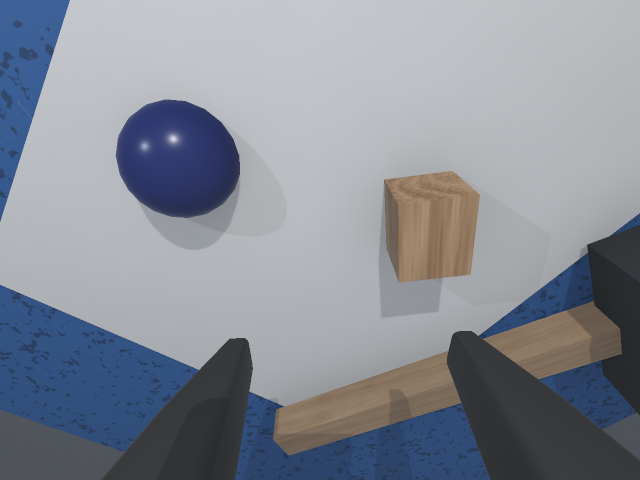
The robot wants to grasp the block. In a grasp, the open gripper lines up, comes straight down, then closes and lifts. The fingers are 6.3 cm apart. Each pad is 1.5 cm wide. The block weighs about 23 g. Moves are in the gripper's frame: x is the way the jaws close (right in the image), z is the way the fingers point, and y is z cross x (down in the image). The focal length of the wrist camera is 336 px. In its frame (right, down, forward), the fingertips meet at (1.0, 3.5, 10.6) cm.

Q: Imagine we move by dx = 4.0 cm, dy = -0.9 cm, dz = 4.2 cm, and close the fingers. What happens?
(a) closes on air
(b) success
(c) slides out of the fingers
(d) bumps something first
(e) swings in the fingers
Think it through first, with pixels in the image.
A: Open fingertips: (360, 255) and (513, 251)
Their height above the table: 3.7 cm
Way in: clear.
Between the pads: nothing. They close 0.6 cm short of it.
Answer: a

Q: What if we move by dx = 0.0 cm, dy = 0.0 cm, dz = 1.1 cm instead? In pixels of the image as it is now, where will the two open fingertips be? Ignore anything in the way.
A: (255, 328) and (437, 322)

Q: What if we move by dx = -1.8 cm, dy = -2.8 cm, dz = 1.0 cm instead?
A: (184, 262) and (393, 256)

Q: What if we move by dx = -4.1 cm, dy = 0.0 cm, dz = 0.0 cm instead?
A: (120, 357) and (320, 351)

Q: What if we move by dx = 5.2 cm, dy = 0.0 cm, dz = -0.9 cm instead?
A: (422, 374) and (635, 367)

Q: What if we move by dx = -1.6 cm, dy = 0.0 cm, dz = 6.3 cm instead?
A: (238, 251) and (369, 247)

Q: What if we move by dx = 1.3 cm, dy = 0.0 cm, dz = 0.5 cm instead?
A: (292, 341) and (483, 335)

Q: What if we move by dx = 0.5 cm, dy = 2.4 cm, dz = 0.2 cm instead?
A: (275, 396) and (451, 390)

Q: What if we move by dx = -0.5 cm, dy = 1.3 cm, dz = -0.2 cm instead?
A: (240, 384) and (430, 378)
